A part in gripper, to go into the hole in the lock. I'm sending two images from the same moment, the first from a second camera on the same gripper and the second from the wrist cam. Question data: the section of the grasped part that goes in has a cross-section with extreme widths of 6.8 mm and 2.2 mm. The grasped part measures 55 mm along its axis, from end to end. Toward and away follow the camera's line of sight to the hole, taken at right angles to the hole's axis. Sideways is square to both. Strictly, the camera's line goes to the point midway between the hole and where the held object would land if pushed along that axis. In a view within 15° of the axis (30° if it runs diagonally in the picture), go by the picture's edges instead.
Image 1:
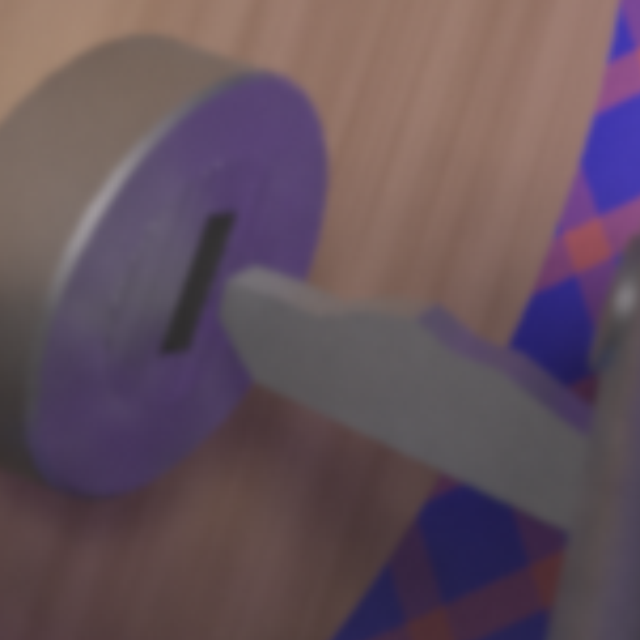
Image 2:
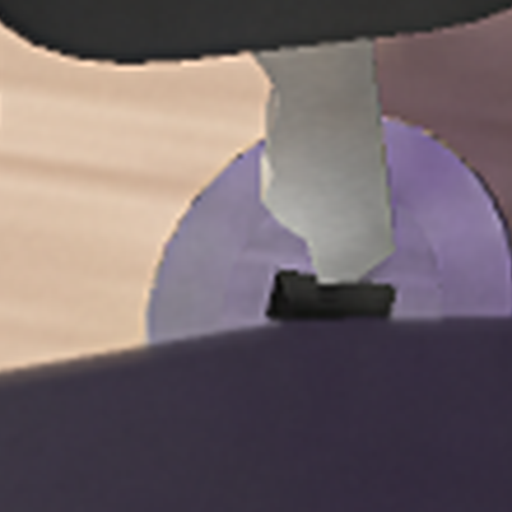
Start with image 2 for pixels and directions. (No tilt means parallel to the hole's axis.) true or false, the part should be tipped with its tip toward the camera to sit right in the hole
true
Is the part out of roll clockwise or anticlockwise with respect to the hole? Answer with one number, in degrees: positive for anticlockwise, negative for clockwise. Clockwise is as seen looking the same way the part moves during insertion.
+16
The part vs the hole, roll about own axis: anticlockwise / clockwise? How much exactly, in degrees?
16 degrees anticlockwise
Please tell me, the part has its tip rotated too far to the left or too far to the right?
Too far to the left.
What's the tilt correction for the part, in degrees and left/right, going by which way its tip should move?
4° right
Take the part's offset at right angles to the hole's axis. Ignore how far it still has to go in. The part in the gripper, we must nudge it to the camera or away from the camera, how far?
To the camera, 1.3 mm.
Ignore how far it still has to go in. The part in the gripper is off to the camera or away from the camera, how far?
Away from the camera, 1.3 mm.
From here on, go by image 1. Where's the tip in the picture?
(237, 290)
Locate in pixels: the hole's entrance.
(197, 282)
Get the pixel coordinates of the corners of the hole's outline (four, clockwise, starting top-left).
(207, 212), (238, 211), (188, 351), (155, 356)
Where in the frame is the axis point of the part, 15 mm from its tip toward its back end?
(478, 402)
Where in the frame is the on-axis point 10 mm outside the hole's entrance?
(362, 343)
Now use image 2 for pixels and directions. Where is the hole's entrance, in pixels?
(331, 302)
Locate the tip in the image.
(337, 261)
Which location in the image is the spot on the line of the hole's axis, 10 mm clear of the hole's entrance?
(305, 221)
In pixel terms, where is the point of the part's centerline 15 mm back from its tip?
(318, 134)
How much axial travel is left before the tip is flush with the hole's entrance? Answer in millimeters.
1.3 mm
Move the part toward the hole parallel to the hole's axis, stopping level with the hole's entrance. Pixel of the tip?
(340, 272)
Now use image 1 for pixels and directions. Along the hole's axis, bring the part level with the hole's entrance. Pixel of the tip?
(216, 283)
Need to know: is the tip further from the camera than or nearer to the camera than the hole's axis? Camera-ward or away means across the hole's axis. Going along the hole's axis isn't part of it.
further
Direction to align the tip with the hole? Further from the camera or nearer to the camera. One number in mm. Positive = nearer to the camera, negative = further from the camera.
+1.7
